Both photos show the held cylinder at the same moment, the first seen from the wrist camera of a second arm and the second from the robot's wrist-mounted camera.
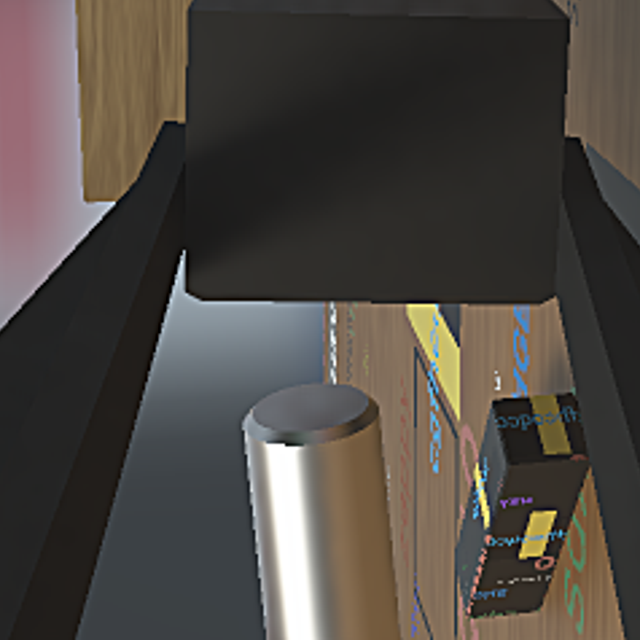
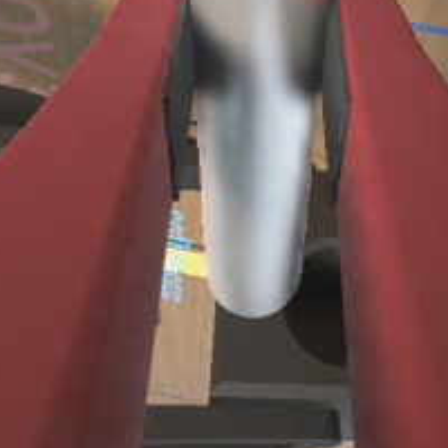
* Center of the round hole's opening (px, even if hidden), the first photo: (322, 238)
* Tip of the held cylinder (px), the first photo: (310, 406)
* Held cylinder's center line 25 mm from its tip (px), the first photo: (331, 615)
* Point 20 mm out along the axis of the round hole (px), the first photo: (318, 392)
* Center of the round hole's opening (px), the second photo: (339, 297)
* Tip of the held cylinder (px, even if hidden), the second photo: (253, 269)
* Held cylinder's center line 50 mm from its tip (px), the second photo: (258, 48)
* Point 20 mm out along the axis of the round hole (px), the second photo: (358, 252)
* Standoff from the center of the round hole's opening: 14.0 mm
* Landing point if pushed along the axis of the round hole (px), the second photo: (248, 300)
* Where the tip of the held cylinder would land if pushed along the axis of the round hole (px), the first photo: (313, 287)

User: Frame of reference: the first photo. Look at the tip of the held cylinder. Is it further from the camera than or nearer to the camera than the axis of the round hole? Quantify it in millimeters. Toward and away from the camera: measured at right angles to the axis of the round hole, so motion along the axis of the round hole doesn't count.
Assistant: Nearer, 16.2 mm

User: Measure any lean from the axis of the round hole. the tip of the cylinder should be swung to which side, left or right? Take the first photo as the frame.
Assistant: right

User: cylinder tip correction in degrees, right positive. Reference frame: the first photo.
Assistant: 7

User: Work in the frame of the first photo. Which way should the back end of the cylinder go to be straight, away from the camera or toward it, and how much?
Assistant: Away from the camera, 3 degrees.

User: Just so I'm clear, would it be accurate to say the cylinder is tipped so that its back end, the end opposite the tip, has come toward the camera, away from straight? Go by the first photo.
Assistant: Yes

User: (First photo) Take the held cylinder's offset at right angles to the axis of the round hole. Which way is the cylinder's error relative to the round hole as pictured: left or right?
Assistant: Left
